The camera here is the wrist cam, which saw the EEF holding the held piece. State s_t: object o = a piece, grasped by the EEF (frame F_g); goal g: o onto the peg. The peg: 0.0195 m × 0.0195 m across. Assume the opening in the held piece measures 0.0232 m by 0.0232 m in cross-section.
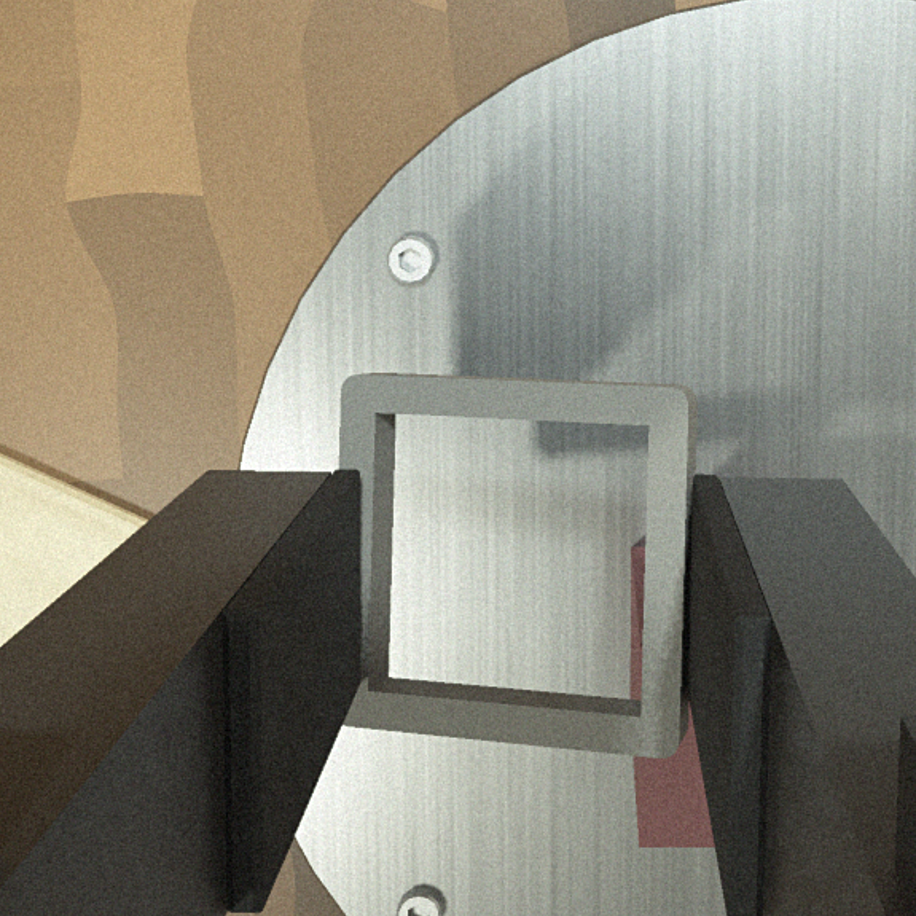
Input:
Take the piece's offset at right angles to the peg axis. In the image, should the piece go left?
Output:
No
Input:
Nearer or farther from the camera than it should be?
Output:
nearer
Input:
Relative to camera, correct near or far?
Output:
Far
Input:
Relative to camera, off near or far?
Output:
Near
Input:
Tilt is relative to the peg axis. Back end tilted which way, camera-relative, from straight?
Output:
Toward the camera.
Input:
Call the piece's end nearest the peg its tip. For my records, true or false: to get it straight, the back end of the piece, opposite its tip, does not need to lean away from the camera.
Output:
False
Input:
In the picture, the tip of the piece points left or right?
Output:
right
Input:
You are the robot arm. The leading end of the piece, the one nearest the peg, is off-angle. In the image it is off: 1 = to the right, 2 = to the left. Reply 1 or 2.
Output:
1
